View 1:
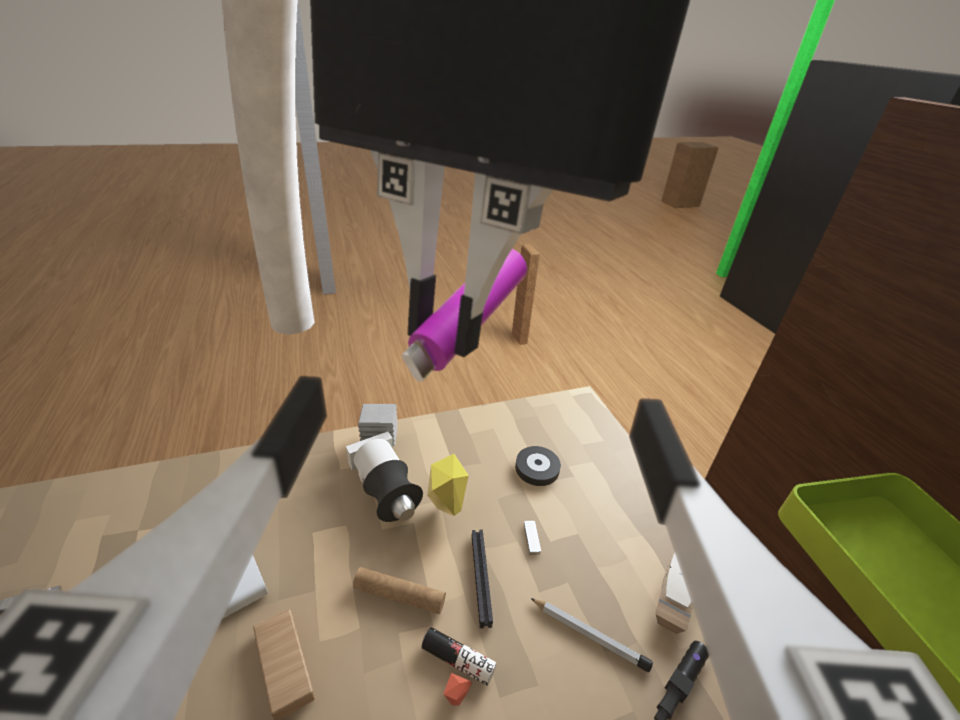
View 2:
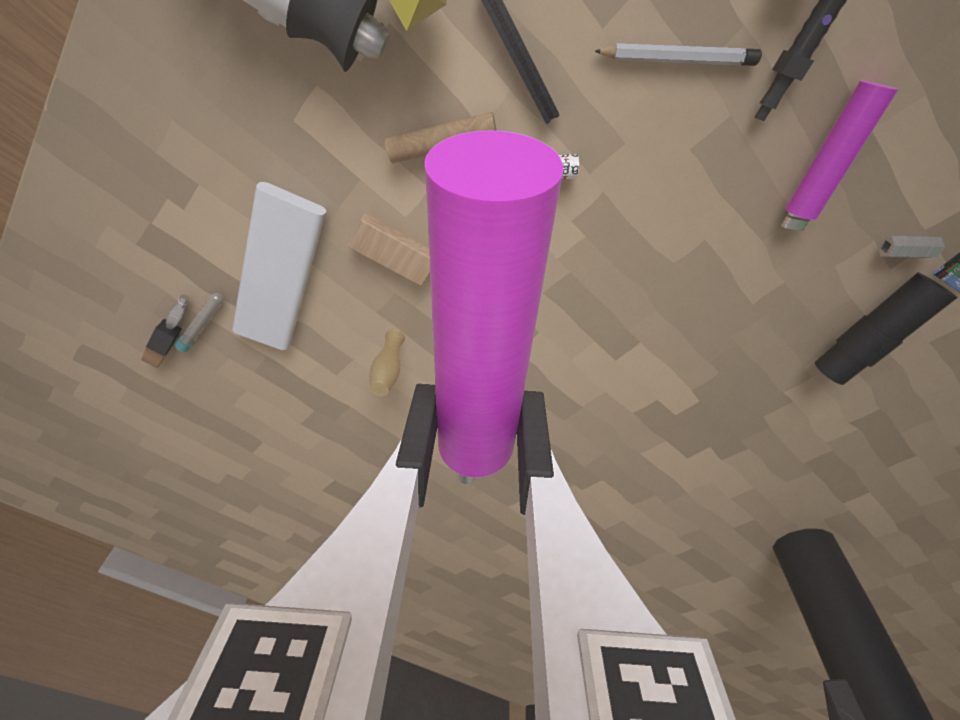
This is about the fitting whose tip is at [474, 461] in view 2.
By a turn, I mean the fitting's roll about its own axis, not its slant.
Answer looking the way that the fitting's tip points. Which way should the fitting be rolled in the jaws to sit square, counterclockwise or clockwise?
Counterclockwise
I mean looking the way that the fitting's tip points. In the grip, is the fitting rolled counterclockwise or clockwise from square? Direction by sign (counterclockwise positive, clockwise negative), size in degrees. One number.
-25
